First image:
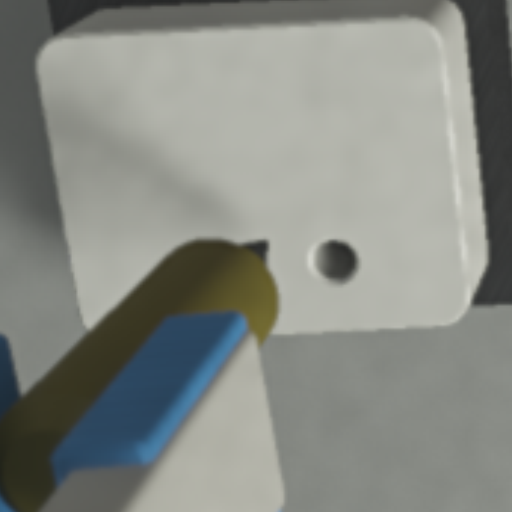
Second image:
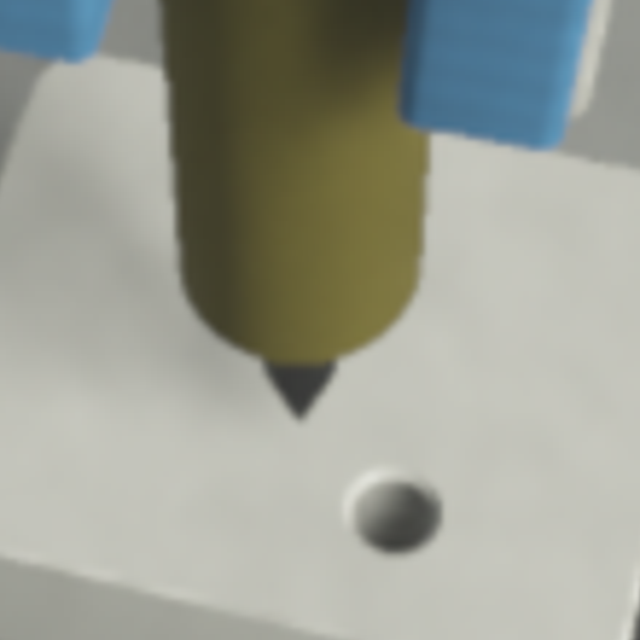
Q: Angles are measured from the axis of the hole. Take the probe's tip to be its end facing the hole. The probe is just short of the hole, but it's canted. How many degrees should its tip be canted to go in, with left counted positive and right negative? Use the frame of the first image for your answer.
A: +2°

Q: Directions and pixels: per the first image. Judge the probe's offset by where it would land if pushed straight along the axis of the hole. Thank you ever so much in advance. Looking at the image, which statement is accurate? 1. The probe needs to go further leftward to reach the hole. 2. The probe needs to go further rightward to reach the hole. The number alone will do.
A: 2

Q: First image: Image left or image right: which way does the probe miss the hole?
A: Image left

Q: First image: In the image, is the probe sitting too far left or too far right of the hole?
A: Left

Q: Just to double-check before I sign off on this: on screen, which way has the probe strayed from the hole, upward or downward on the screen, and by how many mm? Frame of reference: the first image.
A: Upward, 3 mm
